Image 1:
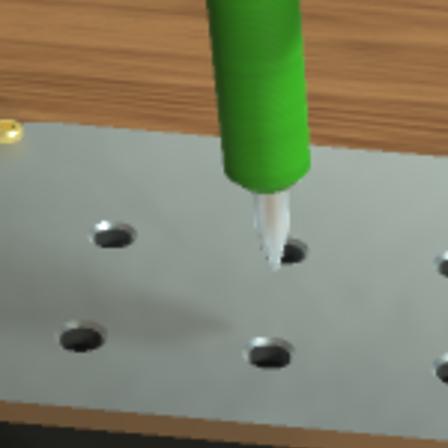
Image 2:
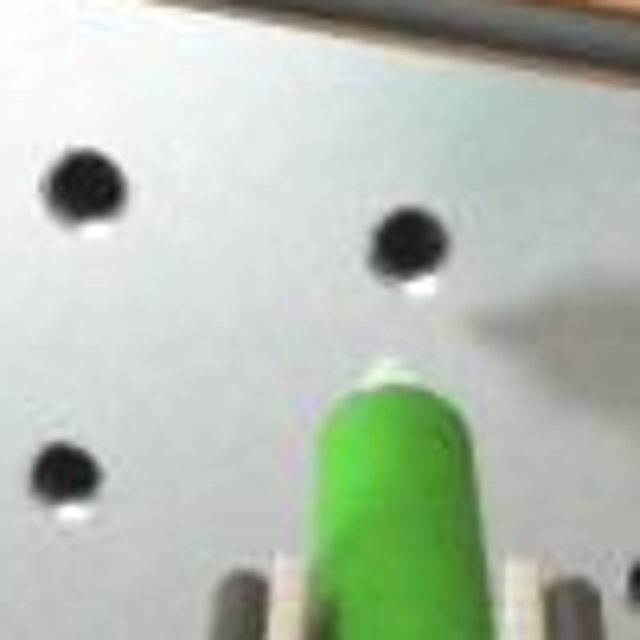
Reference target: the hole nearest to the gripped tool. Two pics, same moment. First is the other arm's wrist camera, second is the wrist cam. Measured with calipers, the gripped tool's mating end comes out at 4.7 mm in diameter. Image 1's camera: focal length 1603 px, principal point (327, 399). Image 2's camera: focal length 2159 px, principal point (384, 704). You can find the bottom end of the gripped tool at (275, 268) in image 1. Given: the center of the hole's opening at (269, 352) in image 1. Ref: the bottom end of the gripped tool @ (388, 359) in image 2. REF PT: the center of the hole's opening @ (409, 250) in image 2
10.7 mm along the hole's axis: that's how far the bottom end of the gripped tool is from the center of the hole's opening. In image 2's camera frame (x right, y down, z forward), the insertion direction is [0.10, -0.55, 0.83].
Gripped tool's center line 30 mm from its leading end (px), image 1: (258, 63)
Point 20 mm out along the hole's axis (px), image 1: (276, 226)
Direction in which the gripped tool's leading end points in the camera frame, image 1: [0.05, 0.78, 0.62]
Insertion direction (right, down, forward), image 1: [-0.07, 0.78, 0.62]
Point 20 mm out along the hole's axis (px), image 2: (385, 357)
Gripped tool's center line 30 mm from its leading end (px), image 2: (398, 559)
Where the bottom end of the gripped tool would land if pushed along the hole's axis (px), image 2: (400, 303)
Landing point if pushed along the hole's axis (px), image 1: (272, 333)
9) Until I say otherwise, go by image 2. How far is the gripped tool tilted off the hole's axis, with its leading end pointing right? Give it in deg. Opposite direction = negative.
-7
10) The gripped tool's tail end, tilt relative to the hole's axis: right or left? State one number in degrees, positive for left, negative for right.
-7
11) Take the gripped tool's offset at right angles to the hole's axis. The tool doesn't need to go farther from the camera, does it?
No, it doesn't.
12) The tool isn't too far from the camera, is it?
Yes, it is.
